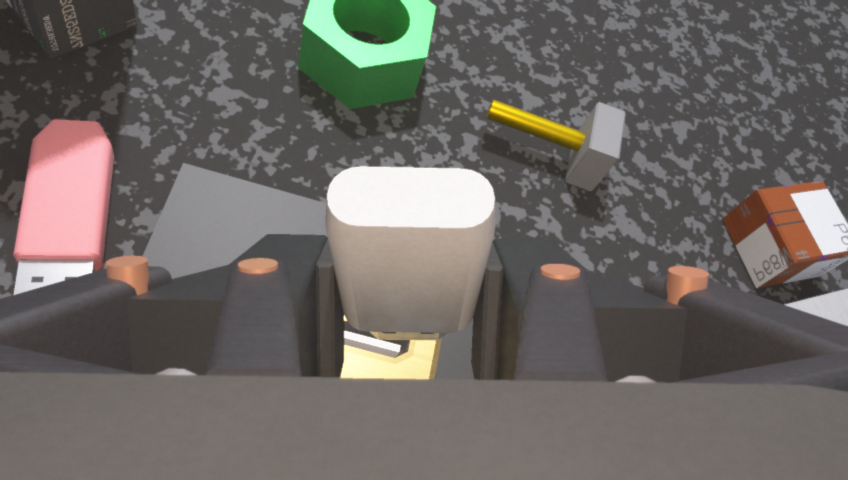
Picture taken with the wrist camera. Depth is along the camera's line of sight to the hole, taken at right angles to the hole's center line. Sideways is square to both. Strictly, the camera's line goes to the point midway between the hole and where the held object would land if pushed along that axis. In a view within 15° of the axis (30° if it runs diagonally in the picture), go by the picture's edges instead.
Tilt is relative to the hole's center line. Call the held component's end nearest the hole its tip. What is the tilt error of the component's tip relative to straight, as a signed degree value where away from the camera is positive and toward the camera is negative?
+7.1°
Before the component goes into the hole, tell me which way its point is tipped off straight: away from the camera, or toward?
Away
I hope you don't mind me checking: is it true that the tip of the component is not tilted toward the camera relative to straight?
Yes
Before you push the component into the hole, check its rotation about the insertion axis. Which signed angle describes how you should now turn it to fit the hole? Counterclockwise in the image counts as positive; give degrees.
-10.4°
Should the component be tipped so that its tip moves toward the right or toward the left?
Its tip should move toward the left.
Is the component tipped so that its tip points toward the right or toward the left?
Its tip points toward the right.
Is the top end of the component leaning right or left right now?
Left
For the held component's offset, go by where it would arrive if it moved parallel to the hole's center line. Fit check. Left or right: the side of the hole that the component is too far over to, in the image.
Right
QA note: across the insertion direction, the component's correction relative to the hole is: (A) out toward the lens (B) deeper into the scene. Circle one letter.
B
